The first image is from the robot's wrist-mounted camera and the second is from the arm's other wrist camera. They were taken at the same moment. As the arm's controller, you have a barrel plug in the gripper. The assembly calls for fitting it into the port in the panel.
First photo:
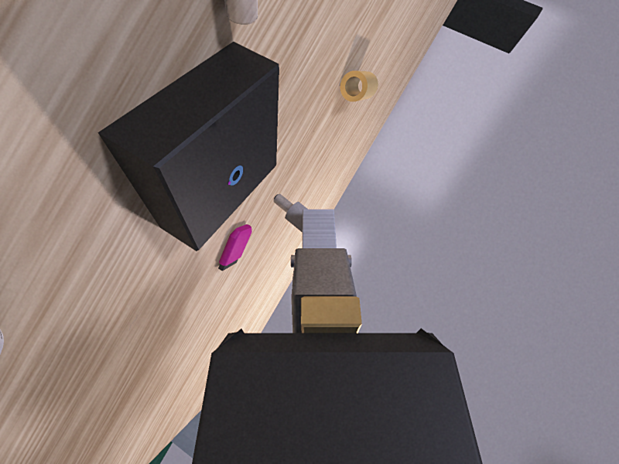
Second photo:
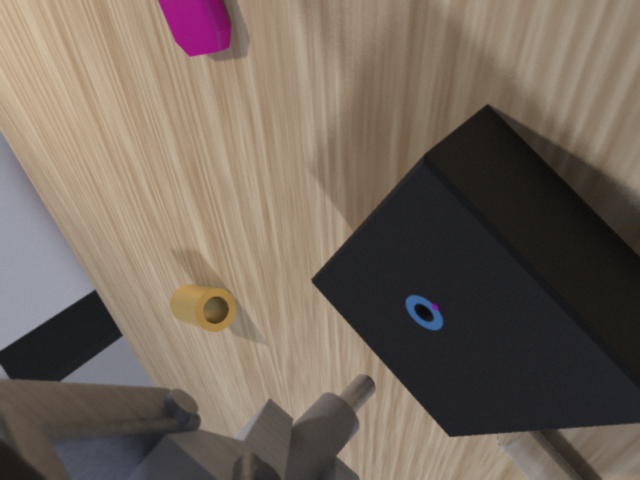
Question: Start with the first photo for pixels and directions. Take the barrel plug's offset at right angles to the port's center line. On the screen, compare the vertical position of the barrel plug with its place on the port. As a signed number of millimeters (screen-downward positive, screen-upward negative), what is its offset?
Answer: -0.7 mm
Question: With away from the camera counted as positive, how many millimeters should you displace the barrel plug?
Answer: 1.0 mm
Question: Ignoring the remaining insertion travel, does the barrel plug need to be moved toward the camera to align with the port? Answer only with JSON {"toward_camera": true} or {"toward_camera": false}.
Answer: {"toward_camera": false}
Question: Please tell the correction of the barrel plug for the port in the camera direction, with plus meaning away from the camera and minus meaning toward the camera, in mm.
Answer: +1.0 mm
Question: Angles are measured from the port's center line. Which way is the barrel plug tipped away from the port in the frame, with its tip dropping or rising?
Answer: rising
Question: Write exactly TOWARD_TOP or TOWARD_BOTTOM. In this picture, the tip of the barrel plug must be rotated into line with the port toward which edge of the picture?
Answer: TOWARD_BOTTOM
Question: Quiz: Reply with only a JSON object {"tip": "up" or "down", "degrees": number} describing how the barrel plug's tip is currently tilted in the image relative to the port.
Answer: {"tip": "up", "degrees": 8}
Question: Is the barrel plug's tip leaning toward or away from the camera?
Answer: It's leaning away from the camera.
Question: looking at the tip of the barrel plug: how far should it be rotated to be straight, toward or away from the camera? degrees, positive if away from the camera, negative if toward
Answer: -2°
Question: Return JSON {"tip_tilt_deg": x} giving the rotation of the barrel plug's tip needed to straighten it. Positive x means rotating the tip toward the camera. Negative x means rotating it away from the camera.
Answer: {"tip_tilt_deg": 2}
